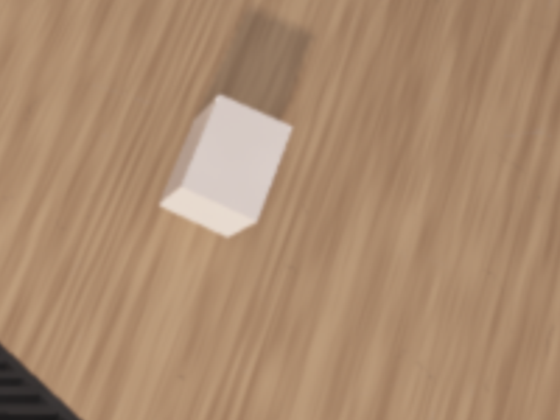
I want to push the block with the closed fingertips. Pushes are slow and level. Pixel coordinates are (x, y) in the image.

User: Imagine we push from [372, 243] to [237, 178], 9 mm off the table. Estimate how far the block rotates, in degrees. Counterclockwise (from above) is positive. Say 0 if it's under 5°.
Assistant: 0
